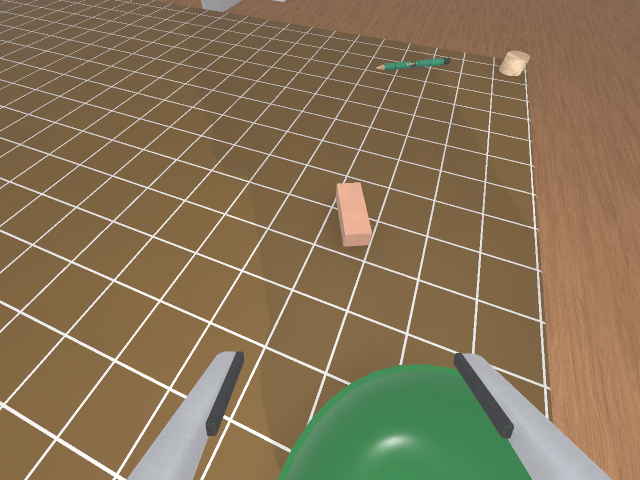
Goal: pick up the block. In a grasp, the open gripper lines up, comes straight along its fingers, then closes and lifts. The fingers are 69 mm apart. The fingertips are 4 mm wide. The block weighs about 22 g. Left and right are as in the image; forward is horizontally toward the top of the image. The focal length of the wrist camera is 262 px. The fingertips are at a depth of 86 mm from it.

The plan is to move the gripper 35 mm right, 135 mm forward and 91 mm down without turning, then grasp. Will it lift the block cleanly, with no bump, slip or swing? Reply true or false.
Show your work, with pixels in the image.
Open fingertips: [330, 211] and [407, 211]
Their height above the table: 12 mm
Way in: clear.
The fingers overlap it by 13 mm from their tips.
Width at the pads: 22 mm
Once gripped, the pads press on it head-on.
Weight: about 22 g
Center of mass: [352, 213]
The pads can hold that.
Answer: true

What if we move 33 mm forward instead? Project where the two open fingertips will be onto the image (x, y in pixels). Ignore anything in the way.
[257, 266] and [430, 268]

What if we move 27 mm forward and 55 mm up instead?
[200, 171] and [534, 174]

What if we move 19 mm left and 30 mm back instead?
[153, 477] and [411, 478]

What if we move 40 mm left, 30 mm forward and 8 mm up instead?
[142, 263] and [330, 265]
